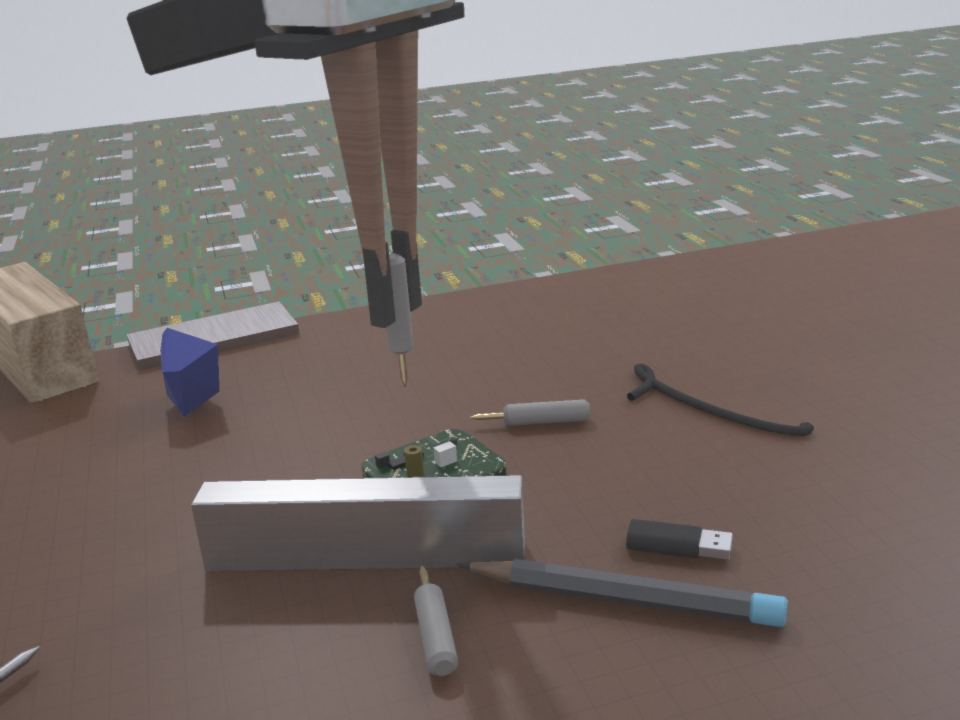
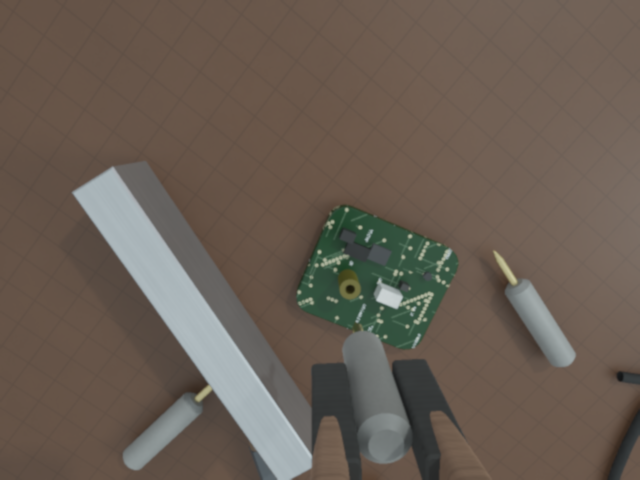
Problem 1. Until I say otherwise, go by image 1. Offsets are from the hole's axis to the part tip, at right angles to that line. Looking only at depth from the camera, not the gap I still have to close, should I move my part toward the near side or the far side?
Toward the far side.

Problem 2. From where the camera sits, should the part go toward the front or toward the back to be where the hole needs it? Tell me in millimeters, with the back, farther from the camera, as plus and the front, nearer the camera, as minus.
+0.7 mm

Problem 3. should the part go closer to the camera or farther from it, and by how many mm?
farther from the camera, 0.7 mm
